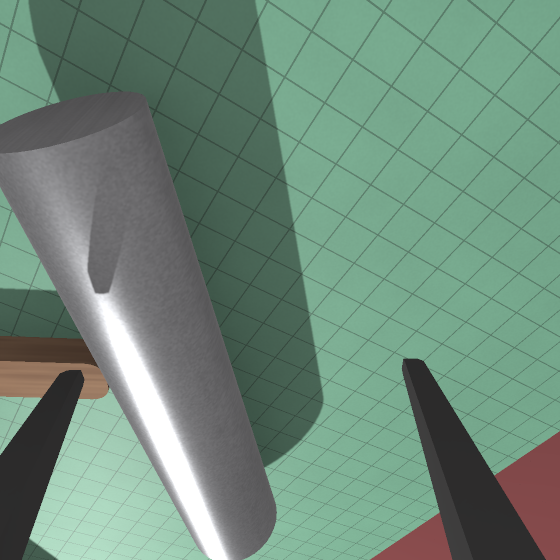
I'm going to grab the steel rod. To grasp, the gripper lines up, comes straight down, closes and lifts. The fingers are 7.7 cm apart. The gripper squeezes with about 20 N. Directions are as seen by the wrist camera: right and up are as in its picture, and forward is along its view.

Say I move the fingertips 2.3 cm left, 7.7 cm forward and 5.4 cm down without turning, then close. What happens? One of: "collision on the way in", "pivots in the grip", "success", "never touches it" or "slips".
pivots in the grip
